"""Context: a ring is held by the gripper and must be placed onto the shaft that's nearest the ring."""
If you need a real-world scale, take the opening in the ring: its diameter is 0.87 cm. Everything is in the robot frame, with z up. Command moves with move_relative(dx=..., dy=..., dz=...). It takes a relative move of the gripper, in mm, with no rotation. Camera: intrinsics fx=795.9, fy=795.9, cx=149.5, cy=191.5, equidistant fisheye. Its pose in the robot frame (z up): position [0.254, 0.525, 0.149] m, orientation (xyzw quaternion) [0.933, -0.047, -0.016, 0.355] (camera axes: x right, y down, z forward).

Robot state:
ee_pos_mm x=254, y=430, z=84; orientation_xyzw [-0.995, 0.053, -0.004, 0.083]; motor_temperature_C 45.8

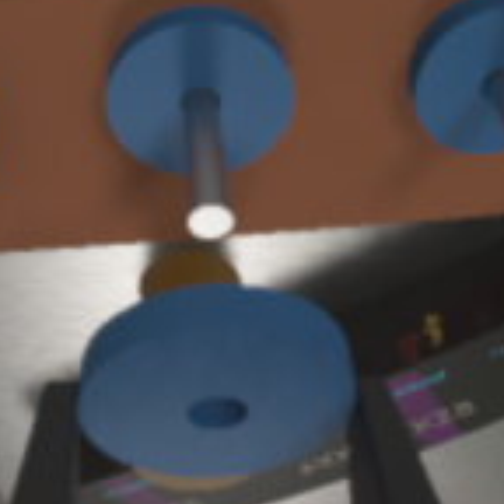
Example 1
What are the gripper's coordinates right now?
x=254, y=430, z=84
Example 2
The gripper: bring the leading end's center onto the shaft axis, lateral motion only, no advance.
move_relative(dx=1, dy=-1, dz=0)
